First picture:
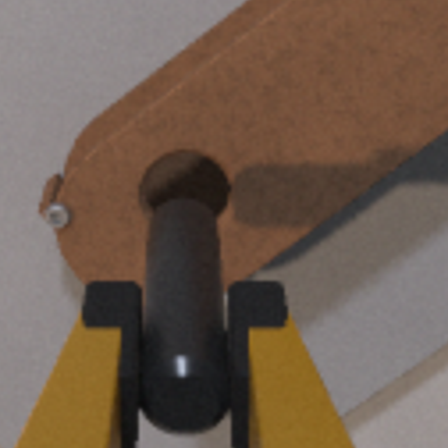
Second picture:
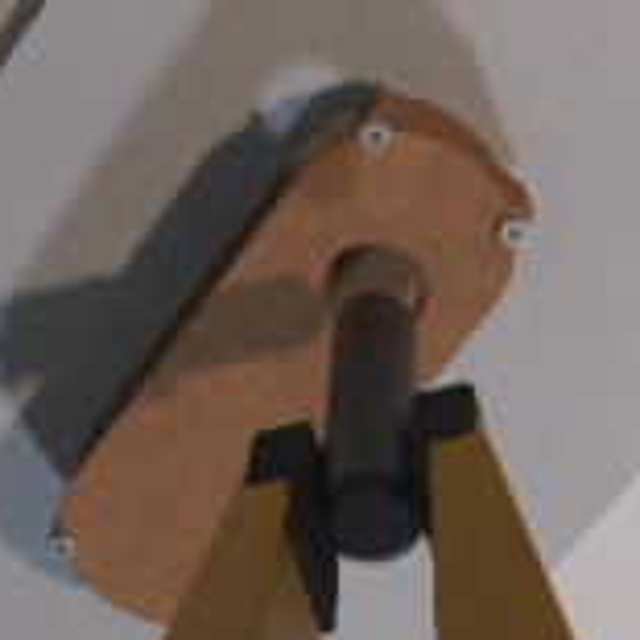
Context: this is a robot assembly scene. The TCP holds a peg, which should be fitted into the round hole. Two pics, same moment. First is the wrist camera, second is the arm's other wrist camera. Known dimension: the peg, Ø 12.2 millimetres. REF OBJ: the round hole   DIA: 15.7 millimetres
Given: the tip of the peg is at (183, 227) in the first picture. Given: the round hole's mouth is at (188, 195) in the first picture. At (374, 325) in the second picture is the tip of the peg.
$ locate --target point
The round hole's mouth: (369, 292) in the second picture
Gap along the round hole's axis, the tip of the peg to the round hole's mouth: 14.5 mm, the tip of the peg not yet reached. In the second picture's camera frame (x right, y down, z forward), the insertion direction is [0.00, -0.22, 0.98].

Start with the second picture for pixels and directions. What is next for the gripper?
It's lined up and straight, so slide it straight in.

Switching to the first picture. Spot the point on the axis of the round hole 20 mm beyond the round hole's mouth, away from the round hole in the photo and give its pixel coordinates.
(188, 239)

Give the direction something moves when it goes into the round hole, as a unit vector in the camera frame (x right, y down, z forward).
[0.00, -0.22, 0.98]

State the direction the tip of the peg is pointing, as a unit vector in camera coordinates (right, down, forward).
[-0.01, -0.22, 0.98]

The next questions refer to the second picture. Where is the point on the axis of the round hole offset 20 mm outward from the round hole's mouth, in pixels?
(368, 342)

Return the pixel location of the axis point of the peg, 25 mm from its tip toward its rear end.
(373, 397)

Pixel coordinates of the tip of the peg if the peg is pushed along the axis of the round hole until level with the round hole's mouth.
(374, 290)

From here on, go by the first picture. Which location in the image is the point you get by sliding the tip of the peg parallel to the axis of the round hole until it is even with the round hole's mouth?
(183, 196)
